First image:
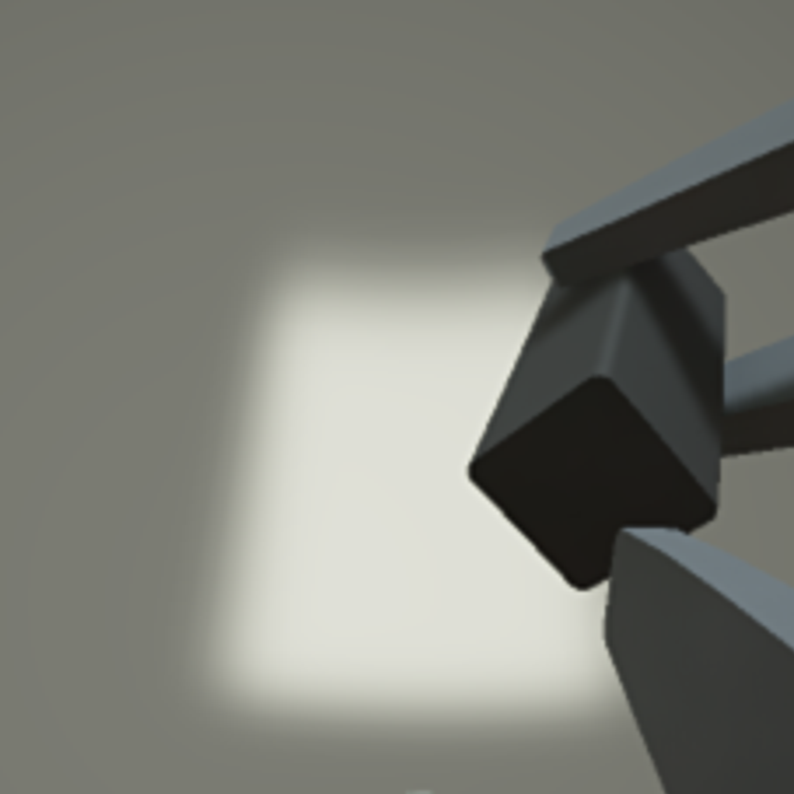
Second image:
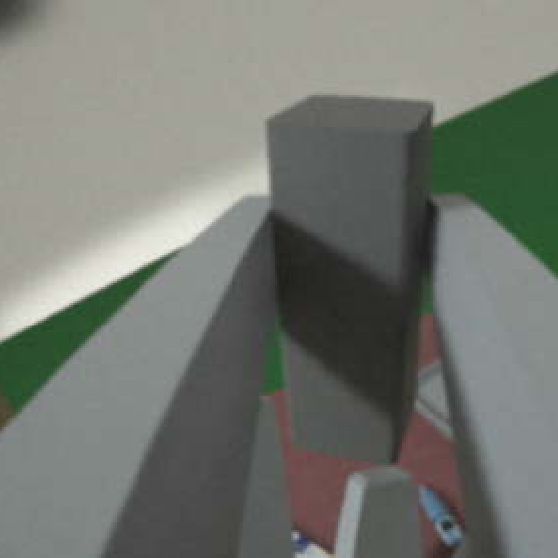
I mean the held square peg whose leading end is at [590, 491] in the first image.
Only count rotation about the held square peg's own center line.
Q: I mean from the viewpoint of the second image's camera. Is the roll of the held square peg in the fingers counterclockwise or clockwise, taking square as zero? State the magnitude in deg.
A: clockwise, 15.7 degrees

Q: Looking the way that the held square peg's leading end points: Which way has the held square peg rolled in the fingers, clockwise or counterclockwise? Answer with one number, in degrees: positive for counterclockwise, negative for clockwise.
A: -15.7

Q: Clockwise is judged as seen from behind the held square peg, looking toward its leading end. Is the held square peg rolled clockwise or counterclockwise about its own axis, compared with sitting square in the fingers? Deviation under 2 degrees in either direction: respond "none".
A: clockwise

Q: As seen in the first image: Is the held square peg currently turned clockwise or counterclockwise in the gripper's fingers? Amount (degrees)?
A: counterclockwise, 15.7 degrees
